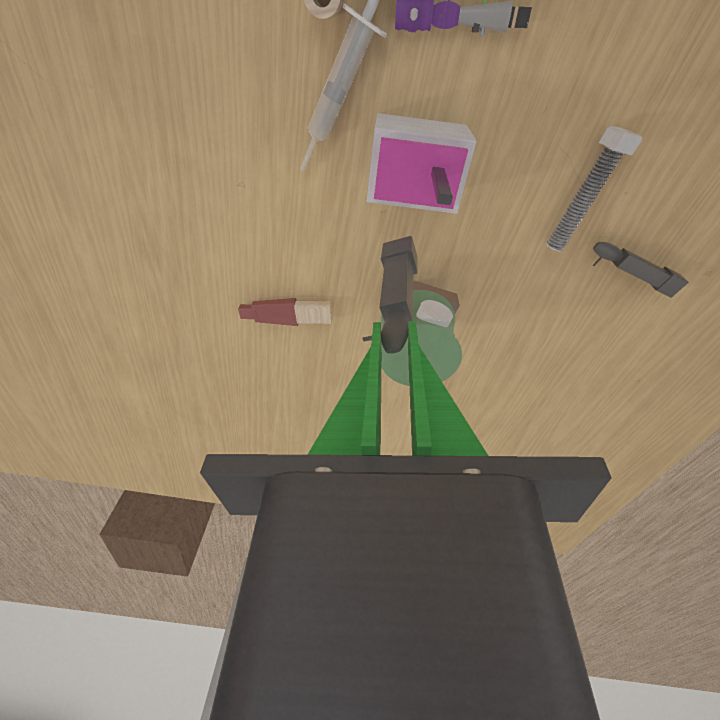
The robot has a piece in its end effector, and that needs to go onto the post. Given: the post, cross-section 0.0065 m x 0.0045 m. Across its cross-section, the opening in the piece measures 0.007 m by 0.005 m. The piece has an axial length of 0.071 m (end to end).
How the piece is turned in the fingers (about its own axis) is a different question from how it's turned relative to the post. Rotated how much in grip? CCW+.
+15°

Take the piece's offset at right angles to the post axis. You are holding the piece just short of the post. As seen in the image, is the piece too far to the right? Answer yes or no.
No

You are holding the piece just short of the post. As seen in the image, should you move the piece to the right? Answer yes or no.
Yes

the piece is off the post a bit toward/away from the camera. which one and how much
away, 17.5 mm

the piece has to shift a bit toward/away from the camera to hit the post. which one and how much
toward, 17.5 mm

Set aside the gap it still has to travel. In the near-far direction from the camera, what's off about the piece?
It's too far from the camera.

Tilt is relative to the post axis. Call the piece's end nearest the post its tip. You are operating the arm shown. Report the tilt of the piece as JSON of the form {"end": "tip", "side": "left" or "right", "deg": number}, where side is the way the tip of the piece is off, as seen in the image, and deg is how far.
{"end": "tip", "side": "right", "deg": 2}

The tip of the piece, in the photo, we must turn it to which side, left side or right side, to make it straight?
left

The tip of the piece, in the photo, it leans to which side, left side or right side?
right

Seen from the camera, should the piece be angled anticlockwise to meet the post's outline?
No

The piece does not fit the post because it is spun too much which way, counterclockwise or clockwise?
counterclockwise

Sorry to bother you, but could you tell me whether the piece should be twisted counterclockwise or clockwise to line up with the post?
Clockwise
